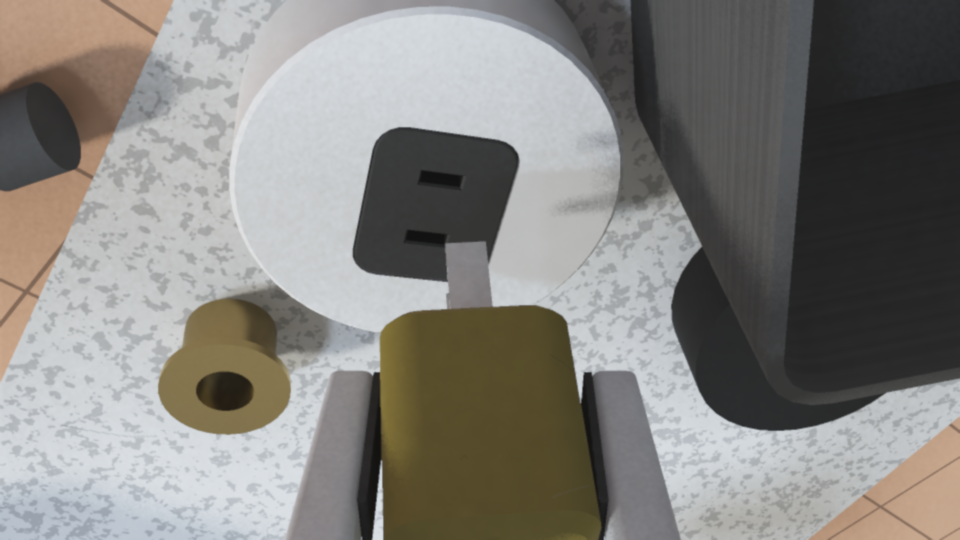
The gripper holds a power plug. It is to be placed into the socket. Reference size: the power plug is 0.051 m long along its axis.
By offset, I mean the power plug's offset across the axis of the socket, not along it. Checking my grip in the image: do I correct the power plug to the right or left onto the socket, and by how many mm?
Left, 3.5 mm
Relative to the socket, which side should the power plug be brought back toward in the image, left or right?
Left
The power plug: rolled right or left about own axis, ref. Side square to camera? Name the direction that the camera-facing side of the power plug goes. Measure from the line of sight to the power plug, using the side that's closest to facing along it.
right
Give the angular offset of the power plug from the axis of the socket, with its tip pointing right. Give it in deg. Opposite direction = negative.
+4
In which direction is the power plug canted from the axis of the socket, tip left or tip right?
right
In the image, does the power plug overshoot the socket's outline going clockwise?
No.
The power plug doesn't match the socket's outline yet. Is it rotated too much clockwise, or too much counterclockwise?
It's rotated too much counterclockwise.
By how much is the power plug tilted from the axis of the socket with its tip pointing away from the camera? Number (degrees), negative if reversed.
-11
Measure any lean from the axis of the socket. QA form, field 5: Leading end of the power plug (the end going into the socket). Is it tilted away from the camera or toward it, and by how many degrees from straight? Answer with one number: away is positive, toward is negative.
-11°
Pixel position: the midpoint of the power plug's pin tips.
[465, 269]
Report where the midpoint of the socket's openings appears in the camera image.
[434, 210]
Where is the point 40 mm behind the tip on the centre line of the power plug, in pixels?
[485, 496]
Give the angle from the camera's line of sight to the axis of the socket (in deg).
36 degrees
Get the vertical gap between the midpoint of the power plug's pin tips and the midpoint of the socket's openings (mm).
16.9 mm
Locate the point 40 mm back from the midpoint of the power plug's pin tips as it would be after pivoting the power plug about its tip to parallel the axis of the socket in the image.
[499, 462]
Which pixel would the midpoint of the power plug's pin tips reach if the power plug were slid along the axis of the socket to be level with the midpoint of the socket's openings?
[454, 208]
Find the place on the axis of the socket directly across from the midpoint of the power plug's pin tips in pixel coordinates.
[443, 271]
